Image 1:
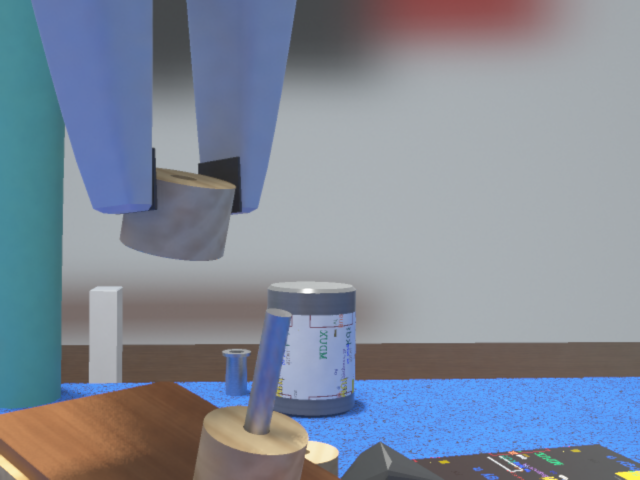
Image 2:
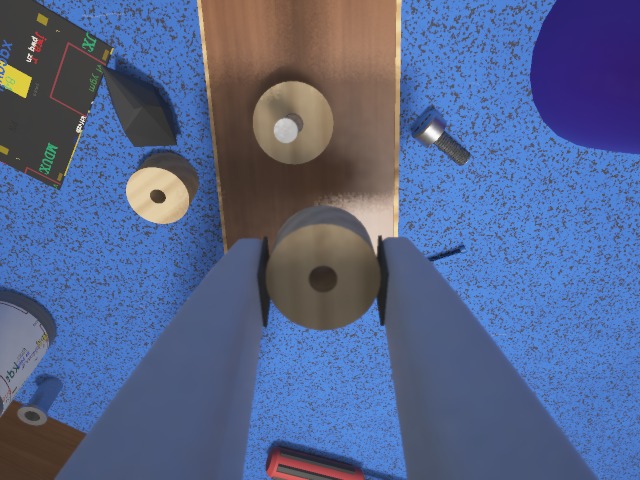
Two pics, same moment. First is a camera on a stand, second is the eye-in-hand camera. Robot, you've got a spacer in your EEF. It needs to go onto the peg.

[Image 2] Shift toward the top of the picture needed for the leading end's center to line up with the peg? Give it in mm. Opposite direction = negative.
+34.8

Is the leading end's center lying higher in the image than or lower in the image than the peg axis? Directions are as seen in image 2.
lower

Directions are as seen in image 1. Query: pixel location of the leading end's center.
[172, 247]

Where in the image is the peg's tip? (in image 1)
[279, 312]

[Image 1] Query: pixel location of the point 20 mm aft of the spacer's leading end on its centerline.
[183, 177]

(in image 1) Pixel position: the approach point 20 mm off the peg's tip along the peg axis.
[293, 240]

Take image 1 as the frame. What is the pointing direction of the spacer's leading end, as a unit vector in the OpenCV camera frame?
[-0.19, 0.97, 0.17]

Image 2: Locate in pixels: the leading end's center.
[323, 253]

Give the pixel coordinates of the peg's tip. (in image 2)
[285, 130]

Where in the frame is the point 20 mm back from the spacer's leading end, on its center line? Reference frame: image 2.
[323, 279]

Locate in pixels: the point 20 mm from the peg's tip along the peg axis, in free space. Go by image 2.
[279, 136]

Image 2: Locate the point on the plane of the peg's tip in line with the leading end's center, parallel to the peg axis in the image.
[323, 244]

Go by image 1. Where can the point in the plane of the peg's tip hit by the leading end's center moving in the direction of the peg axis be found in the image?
[167, 276]

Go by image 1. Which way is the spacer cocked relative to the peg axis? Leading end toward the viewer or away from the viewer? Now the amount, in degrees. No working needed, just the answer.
0°
